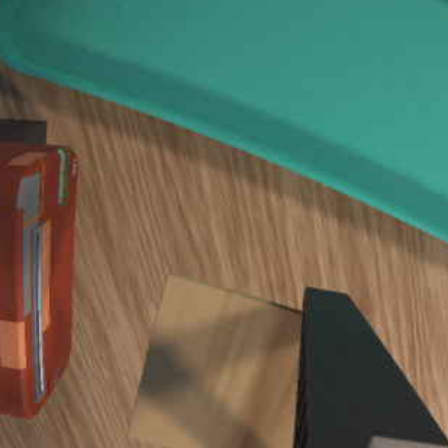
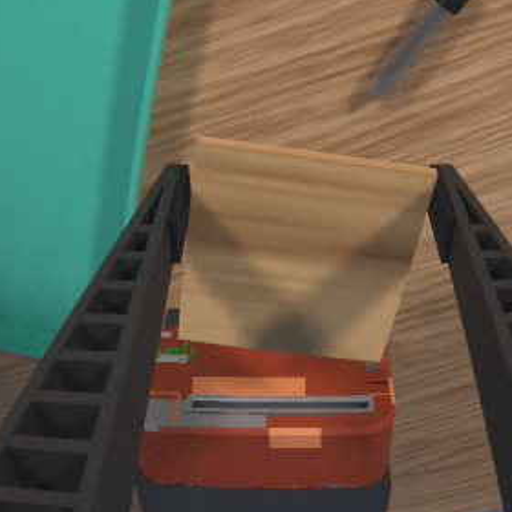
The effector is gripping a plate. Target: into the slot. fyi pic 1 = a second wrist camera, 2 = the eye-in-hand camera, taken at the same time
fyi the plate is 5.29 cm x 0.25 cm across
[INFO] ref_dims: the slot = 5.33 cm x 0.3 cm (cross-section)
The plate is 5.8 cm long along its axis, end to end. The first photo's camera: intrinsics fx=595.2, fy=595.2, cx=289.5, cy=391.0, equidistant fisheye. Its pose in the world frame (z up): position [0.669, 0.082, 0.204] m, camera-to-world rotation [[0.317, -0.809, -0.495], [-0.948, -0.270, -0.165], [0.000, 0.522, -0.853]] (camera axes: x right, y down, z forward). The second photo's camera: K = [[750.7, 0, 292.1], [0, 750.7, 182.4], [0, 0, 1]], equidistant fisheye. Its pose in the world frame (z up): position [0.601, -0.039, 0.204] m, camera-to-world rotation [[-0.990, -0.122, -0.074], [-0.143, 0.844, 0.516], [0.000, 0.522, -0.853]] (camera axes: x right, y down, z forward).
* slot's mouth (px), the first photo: (38,318)
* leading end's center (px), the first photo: (145,359)
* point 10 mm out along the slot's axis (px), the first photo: (69,322)
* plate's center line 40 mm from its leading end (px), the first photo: (284,399)
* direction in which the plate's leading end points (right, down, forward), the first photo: [-0.94, -0.27, -0.18]
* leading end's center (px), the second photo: (280,348)
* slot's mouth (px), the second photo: (279,404)
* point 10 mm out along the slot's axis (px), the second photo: (279,381)
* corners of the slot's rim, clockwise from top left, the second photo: (192,399), (367,399), (367,406), (192,406)
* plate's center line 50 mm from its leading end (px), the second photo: (313,184)
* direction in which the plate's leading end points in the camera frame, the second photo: [-0.16, 0.85, 0.50]
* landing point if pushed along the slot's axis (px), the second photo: (281,437)
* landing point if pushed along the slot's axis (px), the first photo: (21,340)
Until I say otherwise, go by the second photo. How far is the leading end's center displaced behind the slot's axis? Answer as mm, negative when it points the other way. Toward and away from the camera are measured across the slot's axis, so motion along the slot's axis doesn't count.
-13
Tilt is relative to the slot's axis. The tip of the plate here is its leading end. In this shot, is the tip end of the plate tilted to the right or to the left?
It's tilted to the left.
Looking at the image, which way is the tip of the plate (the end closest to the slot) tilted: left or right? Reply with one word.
left
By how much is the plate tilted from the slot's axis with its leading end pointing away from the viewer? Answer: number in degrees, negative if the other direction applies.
-1
